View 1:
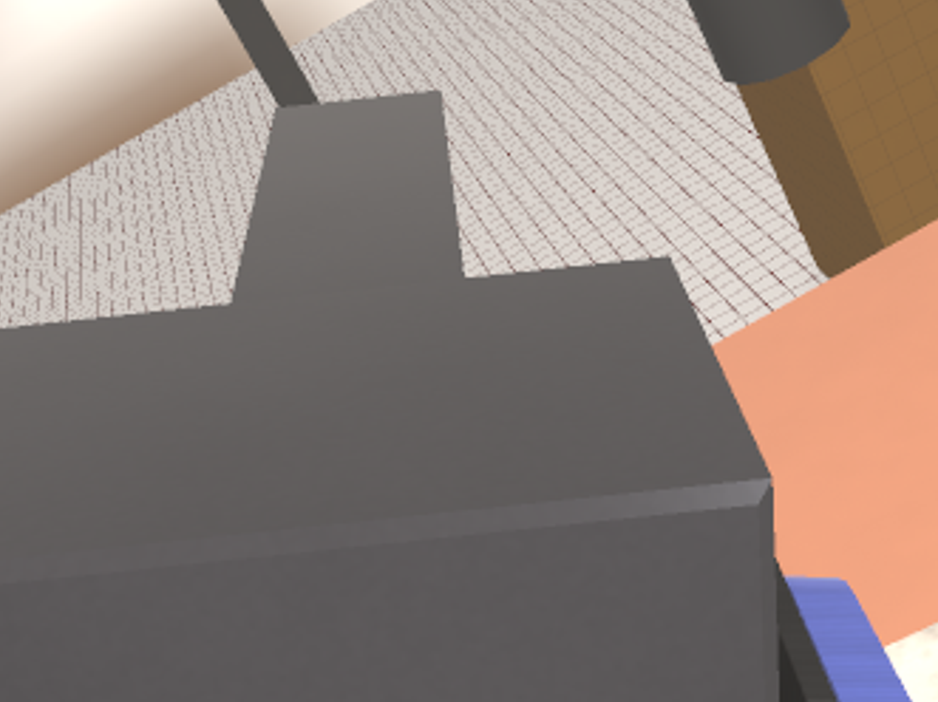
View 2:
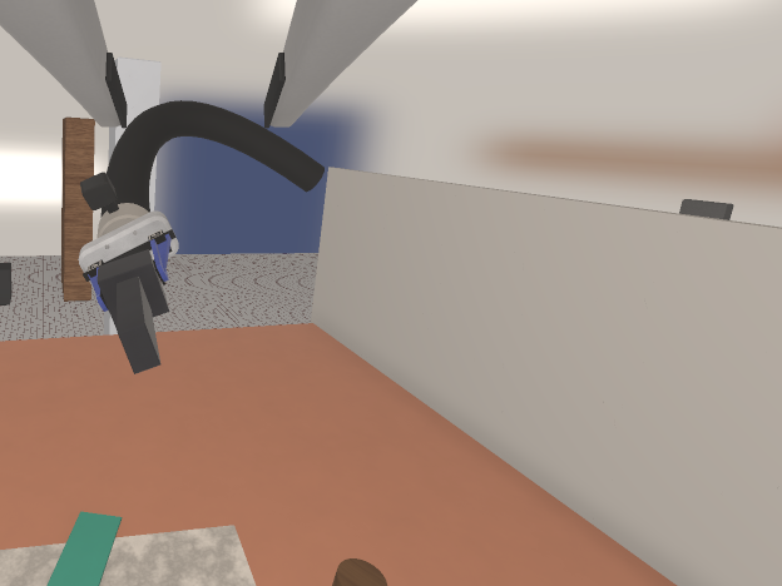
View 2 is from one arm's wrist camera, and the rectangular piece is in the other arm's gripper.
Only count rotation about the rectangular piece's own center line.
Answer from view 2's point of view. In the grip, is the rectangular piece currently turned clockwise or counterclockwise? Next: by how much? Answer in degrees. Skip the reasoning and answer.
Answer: clockwise, 8°
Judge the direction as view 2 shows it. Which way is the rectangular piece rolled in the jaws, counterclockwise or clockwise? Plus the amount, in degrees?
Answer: clockwise, 8°
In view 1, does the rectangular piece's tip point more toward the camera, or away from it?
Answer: away
